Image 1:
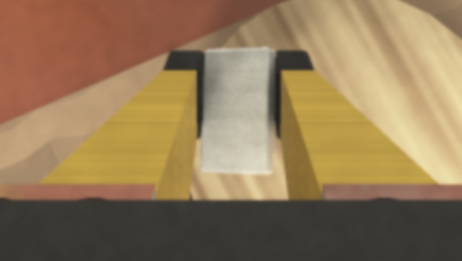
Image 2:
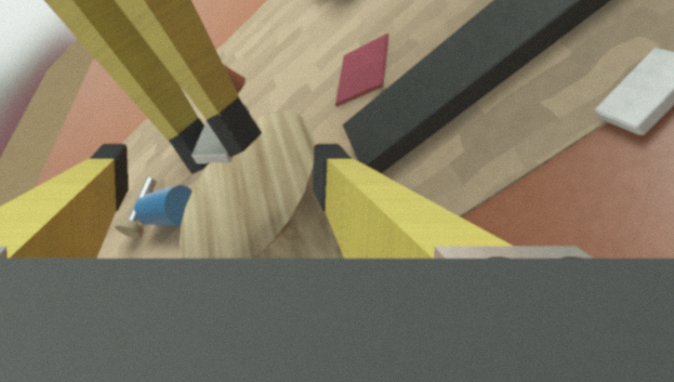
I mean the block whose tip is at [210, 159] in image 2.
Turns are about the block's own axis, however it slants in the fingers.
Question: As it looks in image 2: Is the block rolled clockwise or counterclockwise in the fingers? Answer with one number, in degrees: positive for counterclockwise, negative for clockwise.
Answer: -23

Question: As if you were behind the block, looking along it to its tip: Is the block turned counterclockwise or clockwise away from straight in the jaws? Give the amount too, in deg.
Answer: counterclockwise, 23°

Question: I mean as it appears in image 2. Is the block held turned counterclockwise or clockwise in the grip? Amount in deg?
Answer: clockwise, 23°

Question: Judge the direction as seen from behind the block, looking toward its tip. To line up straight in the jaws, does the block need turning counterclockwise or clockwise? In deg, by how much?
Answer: clockwise, 23°
